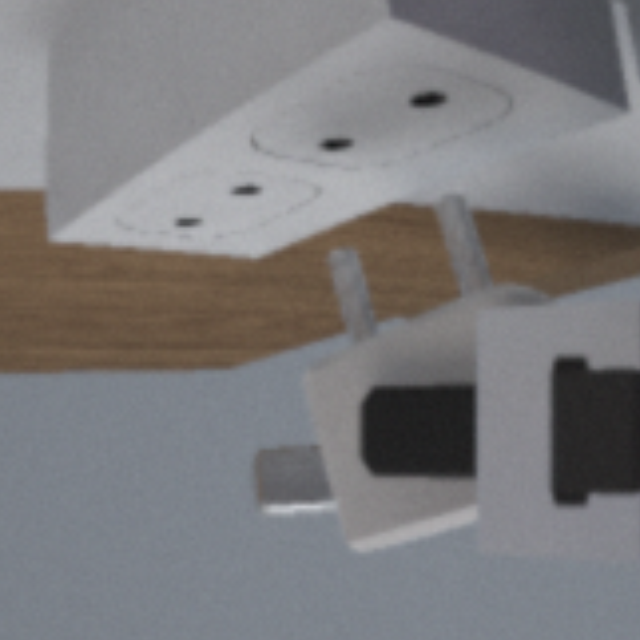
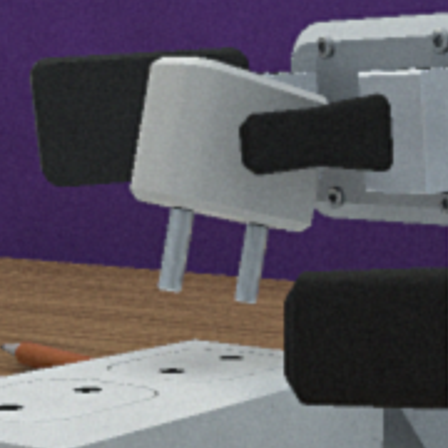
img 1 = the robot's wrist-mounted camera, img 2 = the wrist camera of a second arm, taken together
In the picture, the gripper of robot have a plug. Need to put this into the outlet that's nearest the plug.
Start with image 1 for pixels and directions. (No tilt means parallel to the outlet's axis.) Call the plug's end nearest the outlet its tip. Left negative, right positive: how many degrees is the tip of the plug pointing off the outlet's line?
-10°
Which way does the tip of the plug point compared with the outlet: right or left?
Left
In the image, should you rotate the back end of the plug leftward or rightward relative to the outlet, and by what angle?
Leftward, 10°
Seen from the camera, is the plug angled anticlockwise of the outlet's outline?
No
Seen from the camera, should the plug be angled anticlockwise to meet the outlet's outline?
Yes
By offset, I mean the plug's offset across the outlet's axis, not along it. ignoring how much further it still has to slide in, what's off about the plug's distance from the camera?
it's too far
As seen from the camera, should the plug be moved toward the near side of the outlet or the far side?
near
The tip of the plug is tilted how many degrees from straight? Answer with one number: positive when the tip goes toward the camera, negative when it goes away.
-5°
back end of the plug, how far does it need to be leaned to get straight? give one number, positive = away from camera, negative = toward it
+5°
